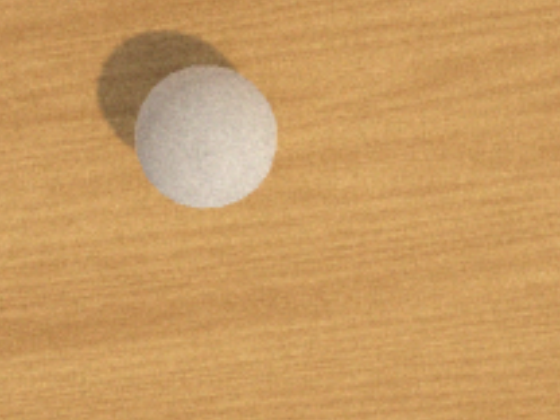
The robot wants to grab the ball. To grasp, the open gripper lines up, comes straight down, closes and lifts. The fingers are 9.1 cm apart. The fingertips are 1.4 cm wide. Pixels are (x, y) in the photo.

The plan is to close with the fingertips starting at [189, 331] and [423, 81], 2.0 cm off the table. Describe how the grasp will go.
The fingers miss it, and close on air.
